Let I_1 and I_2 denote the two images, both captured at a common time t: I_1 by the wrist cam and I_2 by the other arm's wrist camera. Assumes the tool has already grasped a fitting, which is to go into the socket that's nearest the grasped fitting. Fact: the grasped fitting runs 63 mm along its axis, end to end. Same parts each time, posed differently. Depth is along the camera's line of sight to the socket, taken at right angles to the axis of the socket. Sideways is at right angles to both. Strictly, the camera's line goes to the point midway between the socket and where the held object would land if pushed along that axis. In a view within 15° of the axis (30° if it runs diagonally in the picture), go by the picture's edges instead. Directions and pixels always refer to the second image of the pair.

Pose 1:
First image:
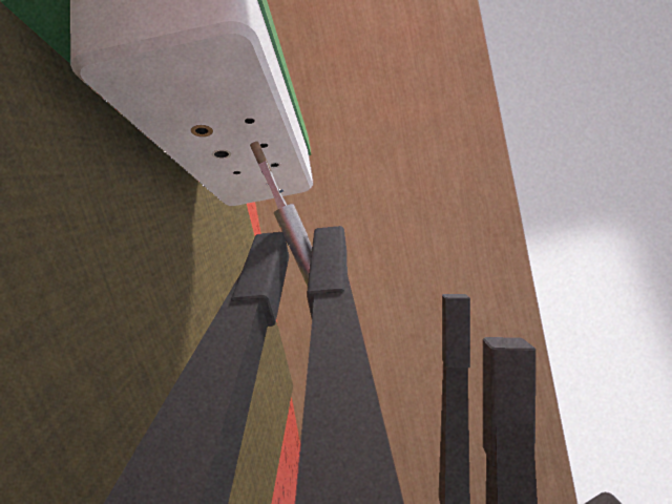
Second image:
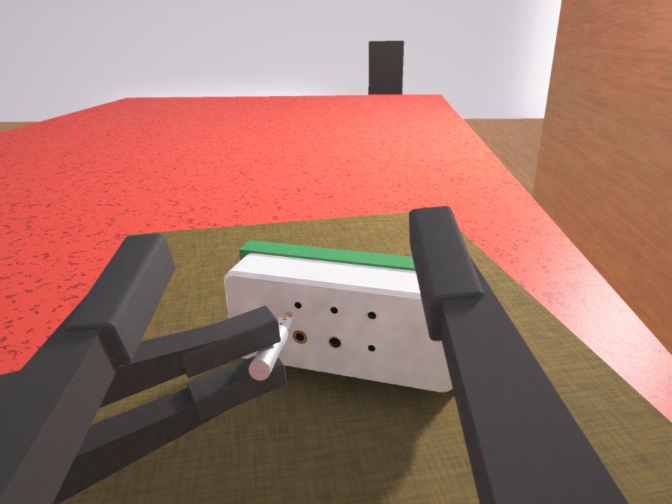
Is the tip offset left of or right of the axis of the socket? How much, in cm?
Left, 0.10 cm

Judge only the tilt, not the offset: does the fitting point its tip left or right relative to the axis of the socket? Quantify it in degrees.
Left, 3 degrees

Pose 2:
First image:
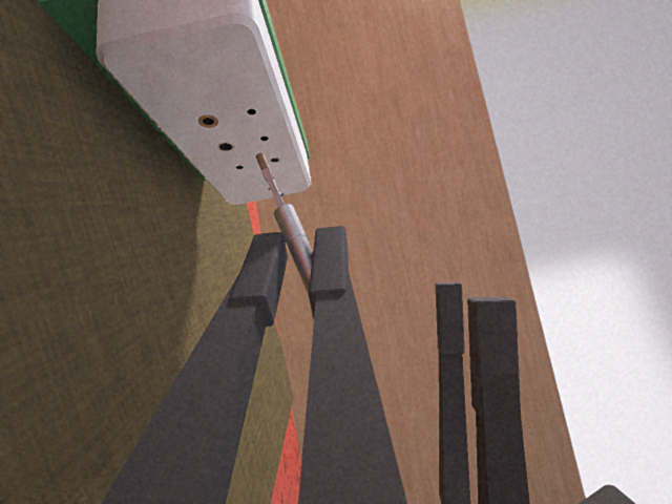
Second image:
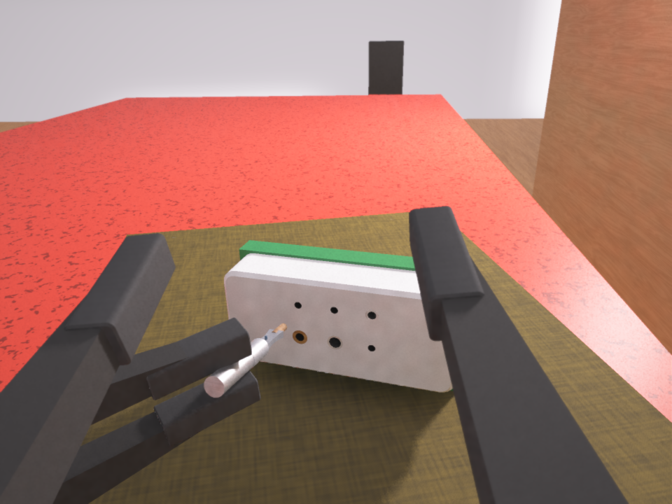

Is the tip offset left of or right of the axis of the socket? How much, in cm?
Right, 0.04 cm

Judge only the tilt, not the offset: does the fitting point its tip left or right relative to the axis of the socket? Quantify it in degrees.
Right, 7 degrees

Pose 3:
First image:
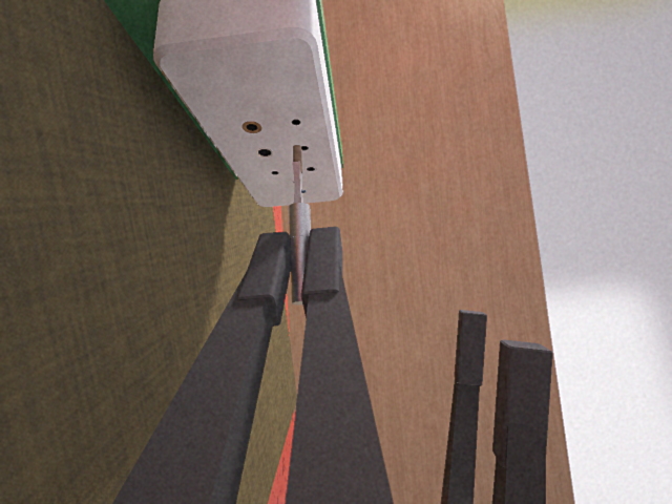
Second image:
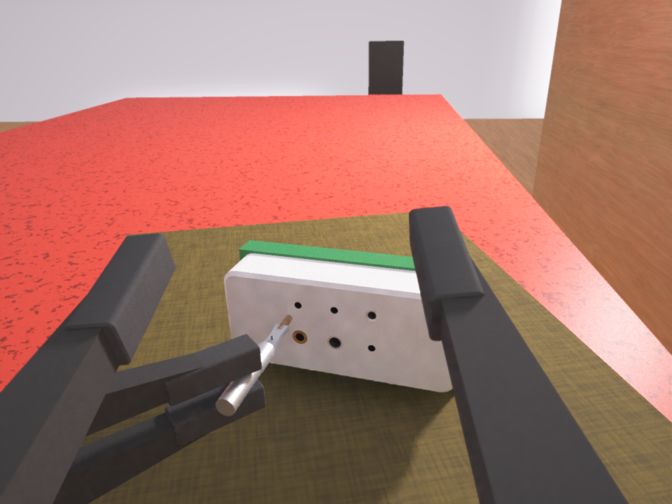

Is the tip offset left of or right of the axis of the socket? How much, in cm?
0.00 cm

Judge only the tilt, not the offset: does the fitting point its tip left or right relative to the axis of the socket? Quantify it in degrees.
0 degrees

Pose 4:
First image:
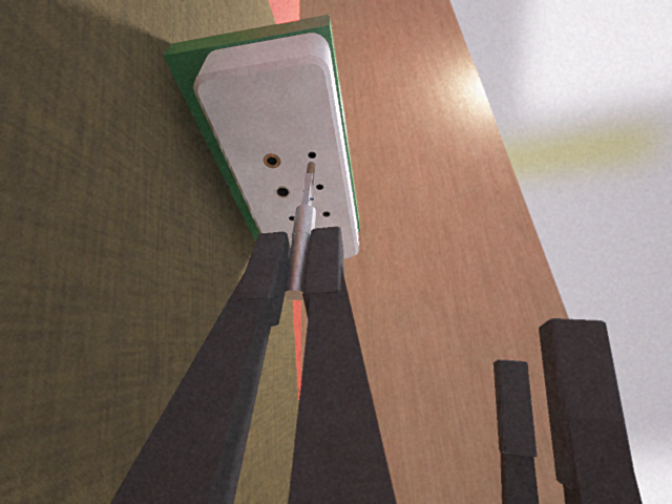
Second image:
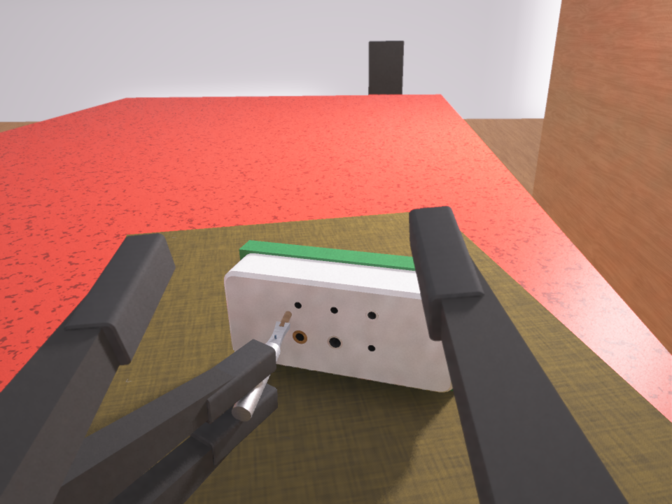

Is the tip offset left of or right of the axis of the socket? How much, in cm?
Left, 0.14 cm

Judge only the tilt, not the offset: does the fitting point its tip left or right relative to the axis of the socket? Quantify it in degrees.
Left, 7 degrees
